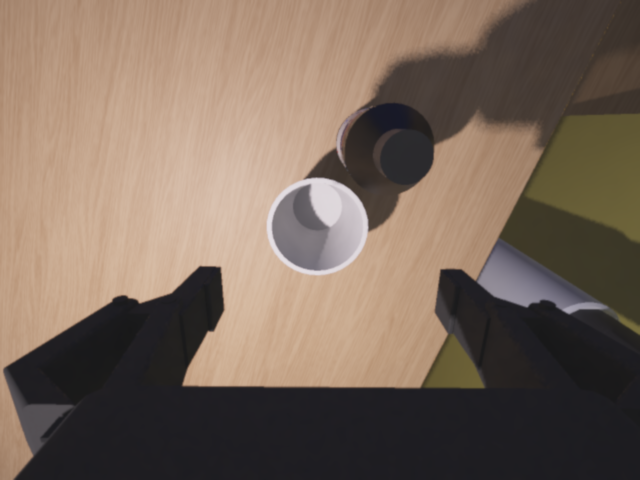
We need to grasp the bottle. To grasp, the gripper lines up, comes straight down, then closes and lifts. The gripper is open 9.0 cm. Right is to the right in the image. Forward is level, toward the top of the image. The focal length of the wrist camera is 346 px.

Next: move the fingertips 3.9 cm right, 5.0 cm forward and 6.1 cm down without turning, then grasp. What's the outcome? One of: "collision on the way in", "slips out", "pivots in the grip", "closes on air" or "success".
success

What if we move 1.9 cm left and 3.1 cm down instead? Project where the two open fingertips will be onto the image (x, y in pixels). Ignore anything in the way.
(201, 260) and (379, 262)

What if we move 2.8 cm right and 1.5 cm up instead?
(287, 305) and (522, 308)
